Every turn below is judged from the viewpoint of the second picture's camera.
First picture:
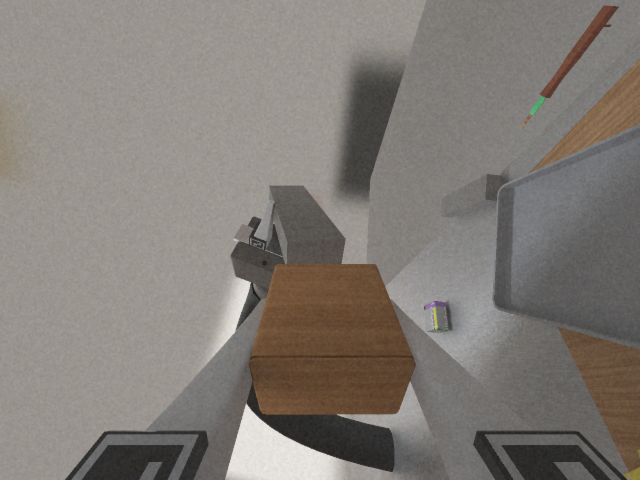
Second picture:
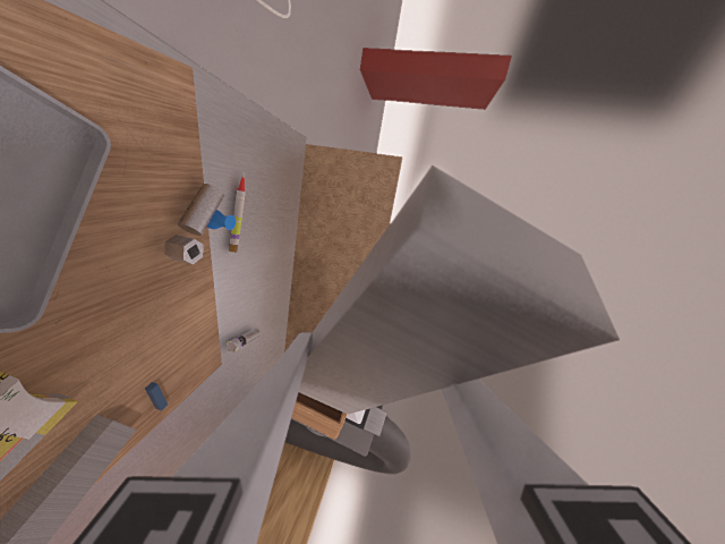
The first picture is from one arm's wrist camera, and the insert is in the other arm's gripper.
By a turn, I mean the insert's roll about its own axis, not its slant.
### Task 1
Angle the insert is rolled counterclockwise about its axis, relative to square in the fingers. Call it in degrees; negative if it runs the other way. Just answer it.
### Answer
-17.0
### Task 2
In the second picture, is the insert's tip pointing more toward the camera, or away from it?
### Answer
away
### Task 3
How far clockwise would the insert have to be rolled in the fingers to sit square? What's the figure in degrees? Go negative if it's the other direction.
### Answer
-17.0
